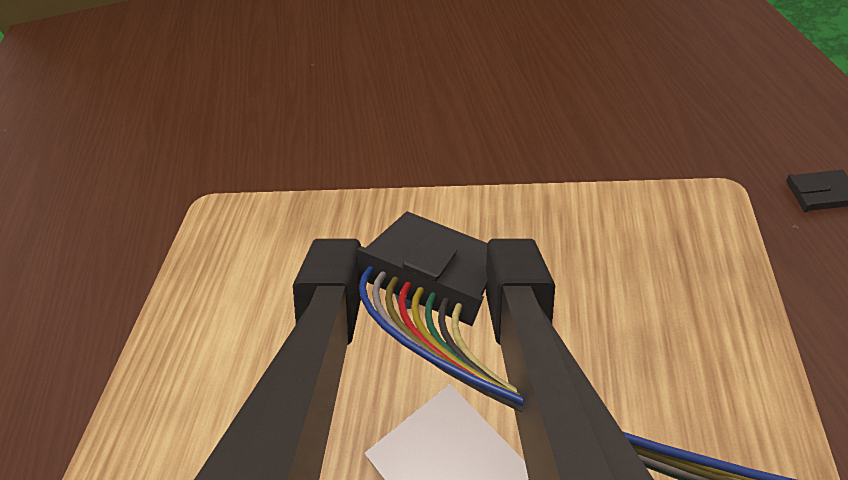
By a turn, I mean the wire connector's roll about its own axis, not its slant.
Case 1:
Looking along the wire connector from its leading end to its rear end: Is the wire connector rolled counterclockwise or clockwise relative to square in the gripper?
counterclockwise

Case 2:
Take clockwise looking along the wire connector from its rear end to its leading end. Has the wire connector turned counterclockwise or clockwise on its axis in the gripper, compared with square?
clockwise

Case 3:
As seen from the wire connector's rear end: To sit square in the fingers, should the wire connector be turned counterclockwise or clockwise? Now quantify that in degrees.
counterclockwise, 18°

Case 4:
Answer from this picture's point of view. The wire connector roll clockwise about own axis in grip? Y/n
yes
